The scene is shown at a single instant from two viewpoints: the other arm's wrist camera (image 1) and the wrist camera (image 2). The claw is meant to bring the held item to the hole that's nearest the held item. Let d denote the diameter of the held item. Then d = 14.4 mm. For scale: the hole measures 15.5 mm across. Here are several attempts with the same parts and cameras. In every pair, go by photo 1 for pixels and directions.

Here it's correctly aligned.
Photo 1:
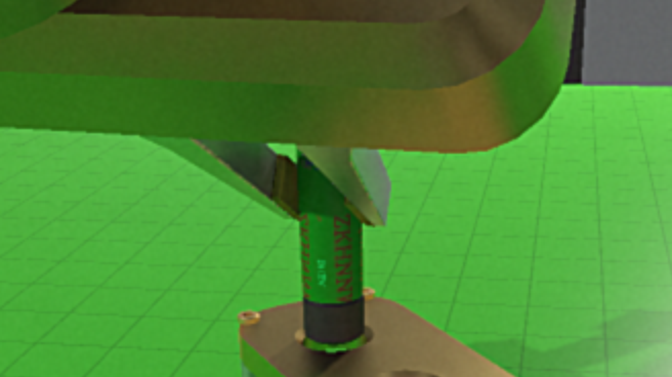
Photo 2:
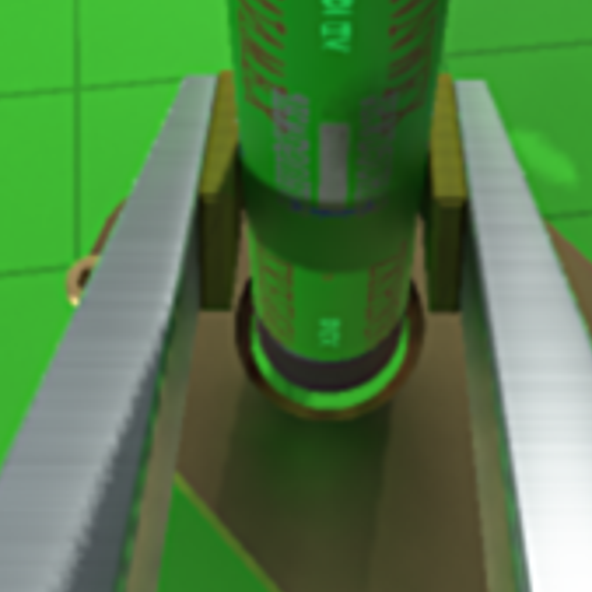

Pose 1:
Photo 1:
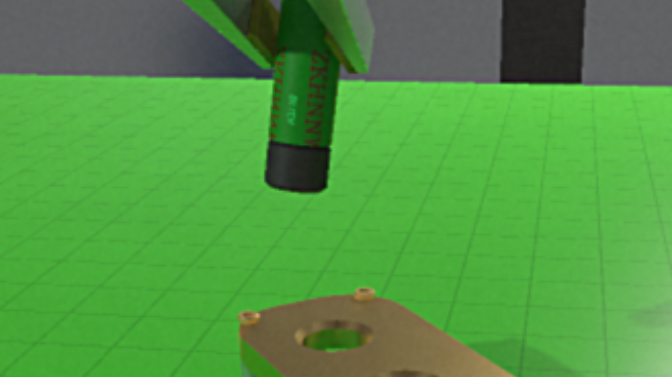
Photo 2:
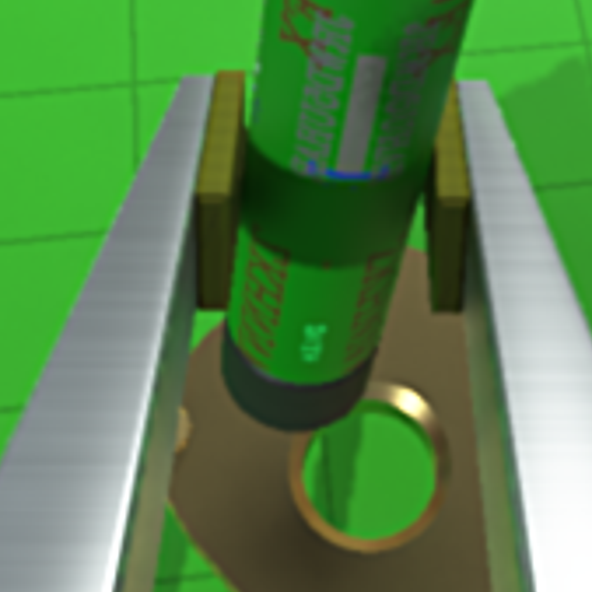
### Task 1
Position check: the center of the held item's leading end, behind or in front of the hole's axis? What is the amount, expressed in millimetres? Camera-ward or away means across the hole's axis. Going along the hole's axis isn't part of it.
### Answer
behind, 2.7 mm
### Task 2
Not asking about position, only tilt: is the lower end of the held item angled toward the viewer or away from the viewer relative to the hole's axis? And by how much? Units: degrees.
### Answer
toward, 6°
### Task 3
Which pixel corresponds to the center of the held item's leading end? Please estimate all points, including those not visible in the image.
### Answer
(295, 188)
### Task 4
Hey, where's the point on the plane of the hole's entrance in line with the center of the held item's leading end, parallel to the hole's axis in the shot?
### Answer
(301, 331)

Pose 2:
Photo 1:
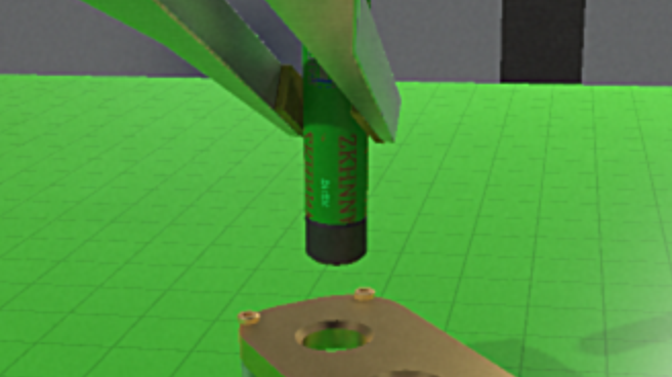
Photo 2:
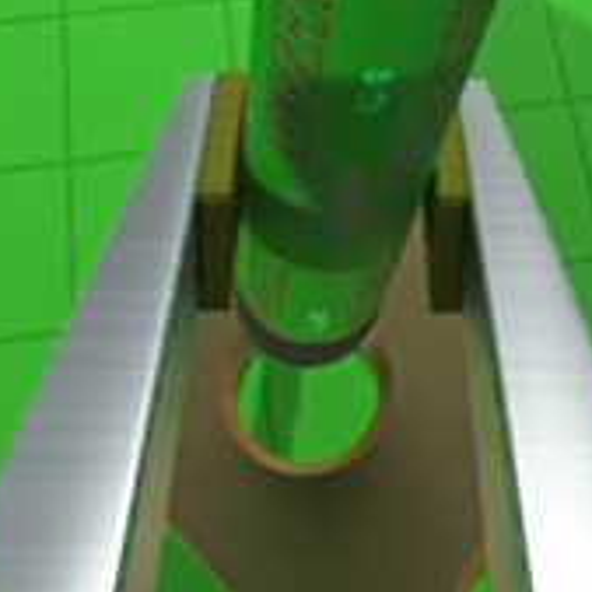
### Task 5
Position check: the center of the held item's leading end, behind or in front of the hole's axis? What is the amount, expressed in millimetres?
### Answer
behind, 2.6 mm
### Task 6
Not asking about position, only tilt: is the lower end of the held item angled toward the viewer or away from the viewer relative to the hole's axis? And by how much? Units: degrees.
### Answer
away, 6°
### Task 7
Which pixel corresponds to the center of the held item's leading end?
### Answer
(336, 254)
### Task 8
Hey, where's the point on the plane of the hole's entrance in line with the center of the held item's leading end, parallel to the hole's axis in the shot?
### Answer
(338, 330)

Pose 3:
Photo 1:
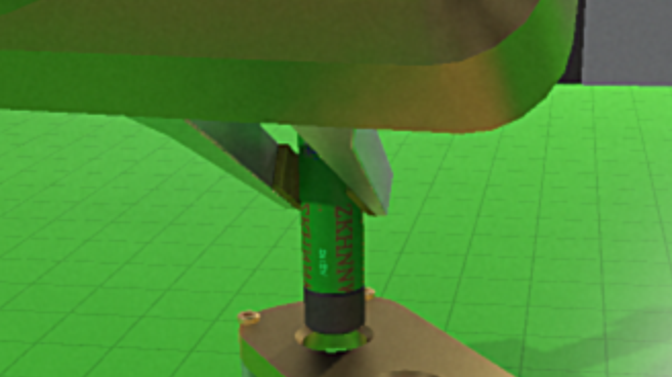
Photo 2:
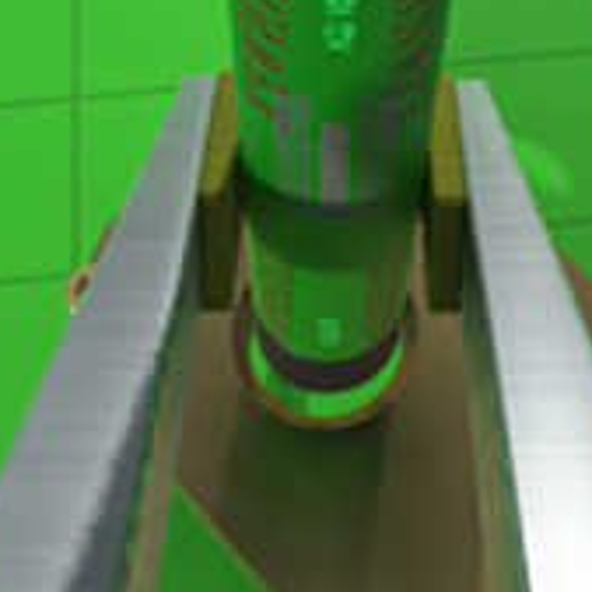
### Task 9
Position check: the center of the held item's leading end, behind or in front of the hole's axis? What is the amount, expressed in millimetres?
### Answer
in front, 0.1 mm
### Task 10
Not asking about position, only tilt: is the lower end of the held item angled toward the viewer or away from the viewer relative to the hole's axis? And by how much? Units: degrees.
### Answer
0°
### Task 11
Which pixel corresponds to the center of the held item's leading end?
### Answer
(335, 324)
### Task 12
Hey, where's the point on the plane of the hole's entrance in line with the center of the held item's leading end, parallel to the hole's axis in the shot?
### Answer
(335, 335)

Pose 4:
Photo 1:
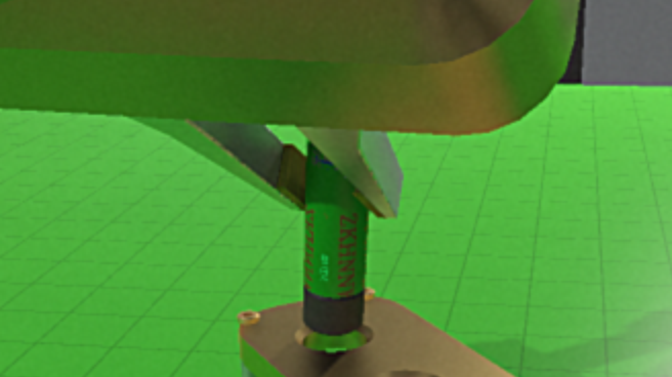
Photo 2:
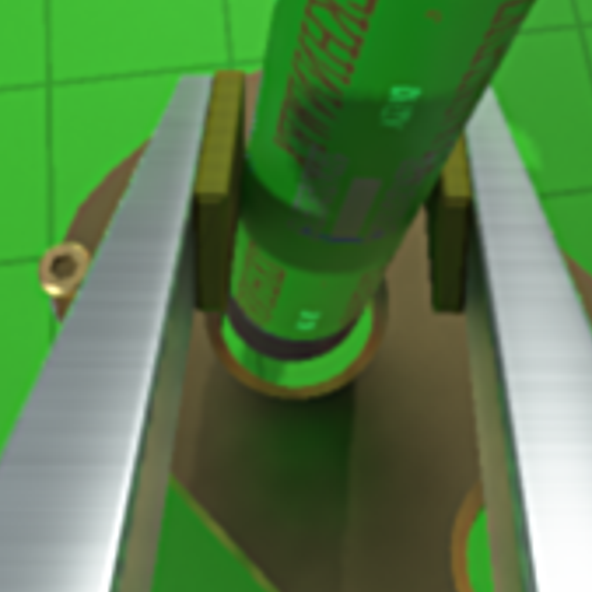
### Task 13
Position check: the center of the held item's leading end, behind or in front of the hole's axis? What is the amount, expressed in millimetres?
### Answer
behind, 0.5 mm
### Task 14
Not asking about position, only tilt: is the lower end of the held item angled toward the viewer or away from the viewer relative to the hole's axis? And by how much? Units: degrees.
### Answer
away, 8°
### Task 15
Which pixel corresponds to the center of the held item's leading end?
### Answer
(333, 322)
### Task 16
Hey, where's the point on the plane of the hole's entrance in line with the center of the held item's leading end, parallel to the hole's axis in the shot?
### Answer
(333, 334)

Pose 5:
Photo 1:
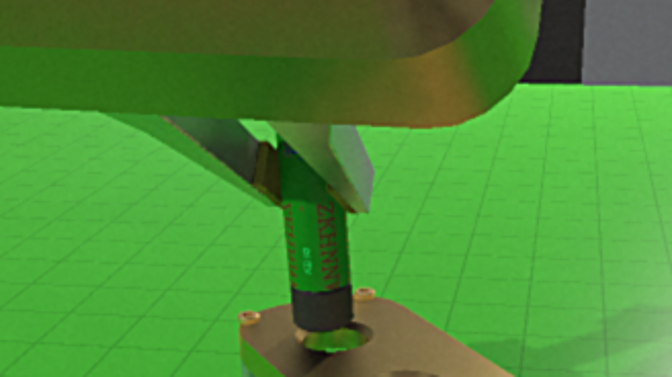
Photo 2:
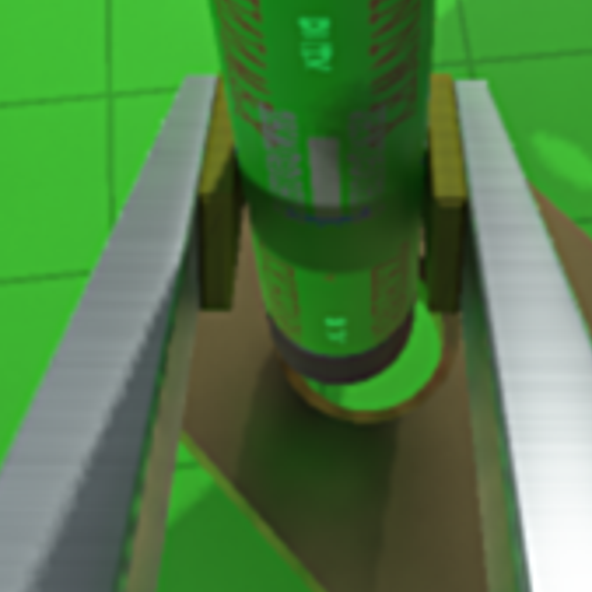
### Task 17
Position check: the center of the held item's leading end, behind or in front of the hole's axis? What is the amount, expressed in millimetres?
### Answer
behind, 1.0 mm
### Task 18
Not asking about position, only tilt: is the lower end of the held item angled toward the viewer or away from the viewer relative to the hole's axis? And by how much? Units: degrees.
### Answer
away, 1°
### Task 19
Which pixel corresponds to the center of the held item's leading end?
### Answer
(323, 322)
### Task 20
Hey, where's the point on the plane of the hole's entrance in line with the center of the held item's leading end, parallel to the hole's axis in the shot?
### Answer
(324, 333)
